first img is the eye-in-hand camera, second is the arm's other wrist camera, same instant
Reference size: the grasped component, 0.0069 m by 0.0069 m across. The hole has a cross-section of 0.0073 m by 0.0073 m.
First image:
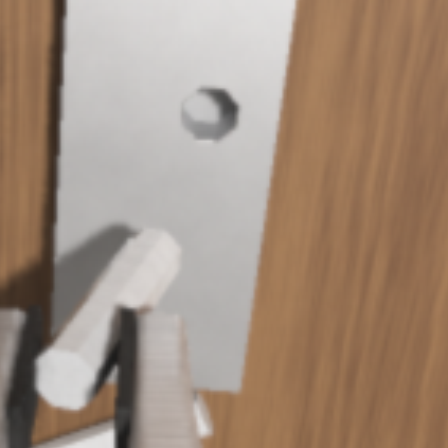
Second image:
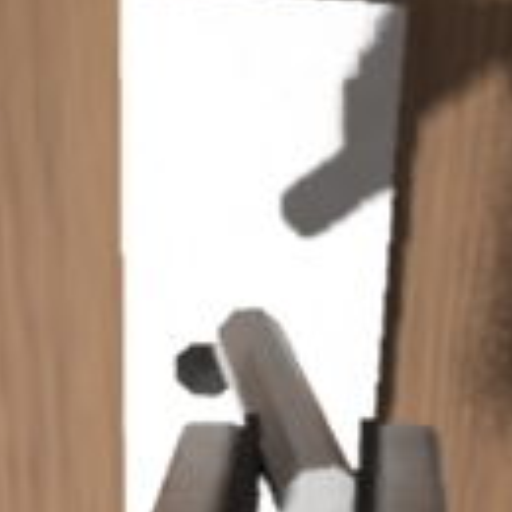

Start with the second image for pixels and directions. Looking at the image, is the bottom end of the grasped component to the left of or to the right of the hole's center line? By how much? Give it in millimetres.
3.7 mm right

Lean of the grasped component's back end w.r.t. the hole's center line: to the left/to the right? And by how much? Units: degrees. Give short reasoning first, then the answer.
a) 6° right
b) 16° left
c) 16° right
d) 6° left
Leading end at (248, 336)
30 mm back along its center line: (315, 493)
If it were straight, that would be at (212, 494)
The difference has a component of 100.3 px to the right
At about 11.93 px/mm, that's 100.3 / 11.93 = 8.4 mm
Its back end leans asin(8.4 / 30) = 16° that way, so its leading end points to the left
Final answer: c

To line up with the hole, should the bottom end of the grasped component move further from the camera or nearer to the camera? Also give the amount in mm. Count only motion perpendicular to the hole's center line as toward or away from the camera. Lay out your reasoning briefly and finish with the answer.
The second image: leading end at (248, 336), hole at (205, 370)
The first image: leading end at (153, 254), hole at (210, 115)
Let g be the gap along the axis, d the offset away from the second image's camera, and s the offset to the right in the second image
s ≈ 3.7 mm
In the second image it looks -4.5 mm out along the axis: 0.48 g + 0.88 d - 0.02 s = -4.5
In the first image it looks 16.5 mm out along the axis: 0.34 g - 0.86 d - 0.37 s = 16.5
Solving: g = 16.7 mm, d = -14.2 mm
Final answer: 14.2 mm further
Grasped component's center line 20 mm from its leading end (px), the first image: (101, 327)
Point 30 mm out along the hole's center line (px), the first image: (220, 206)
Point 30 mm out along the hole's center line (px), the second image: (165, 510)
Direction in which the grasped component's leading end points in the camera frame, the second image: [-0.25, -0.47, 0.84]
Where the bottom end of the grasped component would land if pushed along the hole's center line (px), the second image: (263, 271)
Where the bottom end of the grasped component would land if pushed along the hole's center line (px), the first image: (154, 200)
